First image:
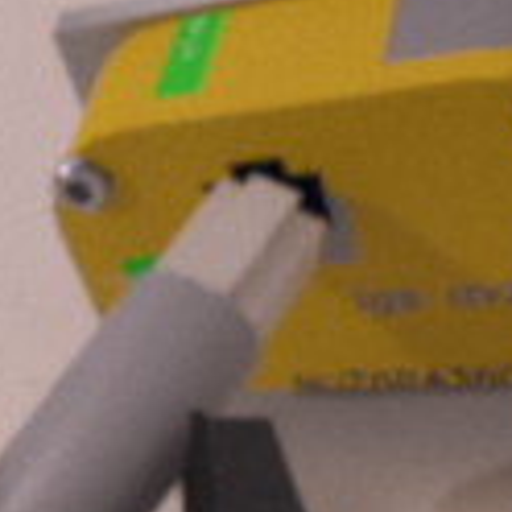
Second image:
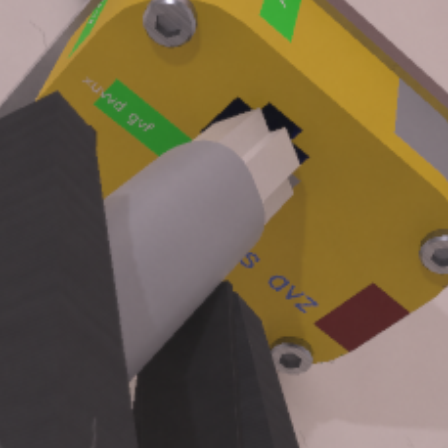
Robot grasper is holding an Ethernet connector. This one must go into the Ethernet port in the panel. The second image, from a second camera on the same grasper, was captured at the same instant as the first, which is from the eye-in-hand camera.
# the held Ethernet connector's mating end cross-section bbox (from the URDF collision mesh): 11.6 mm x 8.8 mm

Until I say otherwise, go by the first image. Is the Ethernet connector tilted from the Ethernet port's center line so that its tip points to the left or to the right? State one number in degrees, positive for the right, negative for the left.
17.0

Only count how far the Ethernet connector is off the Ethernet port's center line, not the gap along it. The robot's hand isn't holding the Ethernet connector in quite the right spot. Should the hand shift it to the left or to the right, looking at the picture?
It should shift it to the left.

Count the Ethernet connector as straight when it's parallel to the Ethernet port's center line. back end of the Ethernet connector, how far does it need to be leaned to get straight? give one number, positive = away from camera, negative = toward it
-6.9°

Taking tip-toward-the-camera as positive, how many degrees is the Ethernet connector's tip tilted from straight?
6.9 degrees

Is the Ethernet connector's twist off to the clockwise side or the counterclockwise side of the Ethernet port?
clockwise
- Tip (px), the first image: (270,221)
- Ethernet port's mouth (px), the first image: (267,205)
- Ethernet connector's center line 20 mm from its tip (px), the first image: (169,359)
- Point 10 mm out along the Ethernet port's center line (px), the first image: (249,274)
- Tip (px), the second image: (254,157)
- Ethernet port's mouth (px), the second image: (254,144)
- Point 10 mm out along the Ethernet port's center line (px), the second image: (243,189)
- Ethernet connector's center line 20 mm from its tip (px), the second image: (191,215)
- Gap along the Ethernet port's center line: 0.0021 m
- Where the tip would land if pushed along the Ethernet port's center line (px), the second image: (256,148)
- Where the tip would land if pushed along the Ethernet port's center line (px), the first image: (274,207)

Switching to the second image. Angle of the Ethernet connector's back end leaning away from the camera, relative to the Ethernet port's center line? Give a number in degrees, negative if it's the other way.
-10.2

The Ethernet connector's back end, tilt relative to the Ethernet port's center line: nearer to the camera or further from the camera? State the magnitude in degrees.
Nearer, 10.2 degrees

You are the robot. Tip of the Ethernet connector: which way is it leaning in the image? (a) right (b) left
a

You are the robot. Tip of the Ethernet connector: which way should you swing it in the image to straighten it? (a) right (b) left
b
